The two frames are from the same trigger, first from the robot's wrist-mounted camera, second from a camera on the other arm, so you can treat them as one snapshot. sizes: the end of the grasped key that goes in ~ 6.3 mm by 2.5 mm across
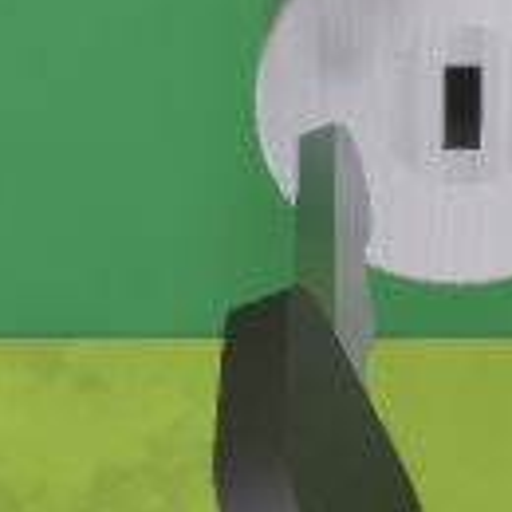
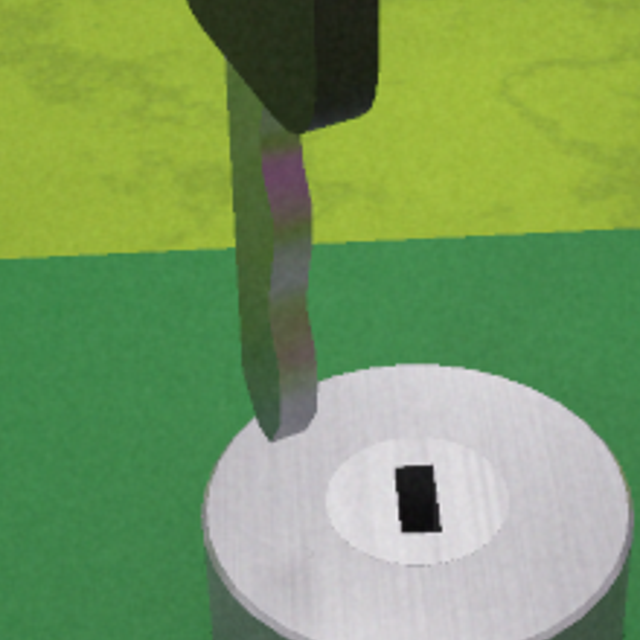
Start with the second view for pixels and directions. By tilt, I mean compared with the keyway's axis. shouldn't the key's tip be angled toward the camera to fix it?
yes
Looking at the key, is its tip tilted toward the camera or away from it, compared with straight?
away
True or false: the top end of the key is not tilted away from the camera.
True
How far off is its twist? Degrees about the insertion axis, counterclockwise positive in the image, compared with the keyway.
+23
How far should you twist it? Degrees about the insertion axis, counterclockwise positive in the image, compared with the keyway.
-23
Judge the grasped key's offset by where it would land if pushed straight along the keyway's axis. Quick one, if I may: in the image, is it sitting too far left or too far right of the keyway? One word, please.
left
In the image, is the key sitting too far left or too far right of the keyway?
Left
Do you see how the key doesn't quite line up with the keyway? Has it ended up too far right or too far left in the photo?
It's ended up too far left.
